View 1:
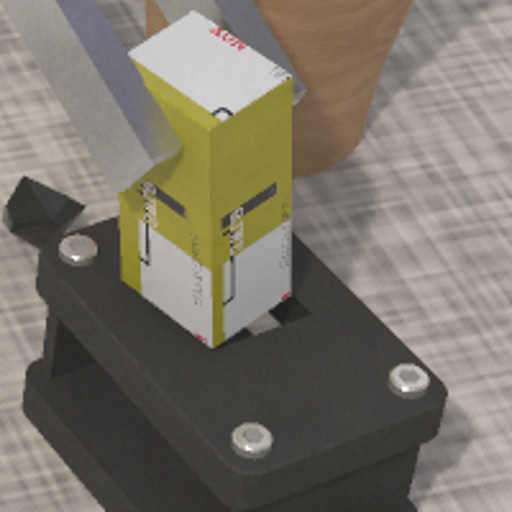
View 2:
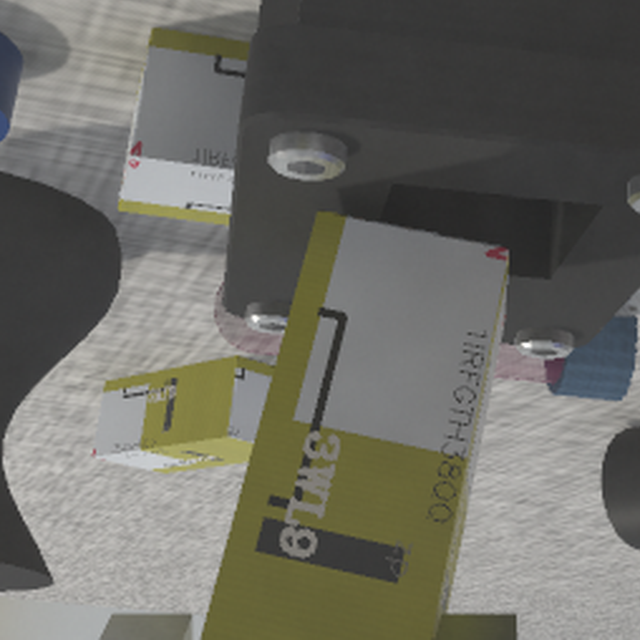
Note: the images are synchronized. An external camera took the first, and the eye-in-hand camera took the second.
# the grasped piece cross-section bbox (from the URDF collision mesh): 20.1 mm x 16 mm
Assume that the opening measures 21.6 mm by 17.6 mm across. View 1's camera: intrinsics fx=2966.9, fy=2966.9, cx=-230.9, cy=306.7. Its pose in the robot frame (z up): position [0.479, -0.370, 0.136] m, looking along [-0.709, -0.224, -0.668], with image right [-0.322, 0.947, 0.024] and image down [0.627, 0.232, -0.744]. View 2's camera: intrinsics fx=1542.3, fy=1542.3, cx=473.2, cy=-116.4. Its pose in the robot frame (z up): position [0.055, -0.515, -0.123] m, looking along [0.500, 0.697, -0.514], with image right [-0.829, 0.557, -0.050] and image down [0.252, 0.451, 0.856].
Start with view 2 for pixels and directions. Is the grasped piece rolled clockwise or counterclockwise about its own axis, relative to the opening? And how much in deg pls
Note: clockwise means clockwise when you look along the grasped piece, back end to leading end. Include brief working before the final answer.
Across its leading end, its midline runs from (327, 250) to (507, 286)
Matched to the opening, that would run from (327, 245) to (505, 291)
So it's rolled about 9° counterclockwise
So: Counterclockwise, 9 degrees

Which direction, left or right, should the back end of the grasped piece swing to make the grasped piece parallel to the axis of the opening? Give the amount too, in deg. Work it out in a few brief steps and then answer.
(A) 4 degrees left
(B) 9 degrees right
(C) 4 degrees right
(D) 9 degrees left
Leading end at (416, 268)
20 mm back along its center line: (361, 507)
If it were straight, that would be at (399, 513)
The difference has a component of 38.7 px left
At about 12.48 px/mm, that's 38.7 / 12.48 = 3.1 mm
Its back end leans asin(3.1 / 20) = 9° that way, so its leading end points right
So: B

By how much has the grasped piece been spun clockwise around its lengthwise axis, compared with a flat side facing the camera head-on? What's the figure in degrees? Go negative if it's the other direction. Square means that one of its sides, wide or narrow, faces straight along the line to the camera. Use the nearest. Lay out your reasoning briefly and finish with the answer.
Across its leading end, its midline runs from (327, 250) to (507, 286)
Square to the camera, that would run from (327, 247) to (506, 289)
So it's rolled about 6° counterclockwise
So: -6

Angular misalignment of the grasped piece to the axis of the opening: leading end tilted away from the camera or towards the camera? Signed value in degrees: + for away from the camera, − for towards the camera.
1

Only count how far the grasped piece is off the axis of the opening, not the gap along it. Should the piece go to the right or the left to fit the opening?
It should go to the right.

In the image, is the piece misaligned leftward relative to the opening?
Yes

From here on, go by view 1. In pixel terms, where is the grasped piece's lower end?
(205, 288)

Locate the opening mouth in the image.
(224, 289)

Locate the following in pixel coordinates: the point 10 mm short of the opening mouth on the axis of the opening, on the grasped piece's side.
(233, 239)

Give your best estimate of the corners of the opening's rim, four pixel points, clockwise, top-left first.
(138, 264), (232, 231), (312, 314), (217, 348)

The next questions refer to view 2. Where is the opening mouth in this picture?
(477, 235)

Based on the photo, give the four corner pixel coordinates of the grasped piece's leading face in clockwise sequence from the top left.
(318, 208), (510, 247), (504, 321), (335, 286)

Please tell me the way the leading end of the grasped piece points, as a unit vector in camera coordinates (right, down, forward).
[0.20, -0.82, 0.53]

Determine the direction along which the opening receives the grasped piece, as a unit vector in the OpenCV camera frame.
[0.05, -0.86, 0.51]

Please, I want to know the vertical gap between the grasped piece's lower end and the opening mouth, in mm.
3.1 mm

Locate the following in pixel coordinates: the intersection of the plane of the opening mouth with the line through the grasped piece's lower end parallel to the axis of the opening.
(419, 234)

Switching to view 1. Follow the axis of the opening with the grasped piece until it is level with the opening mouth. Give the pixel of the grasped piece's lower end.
(203, 303)
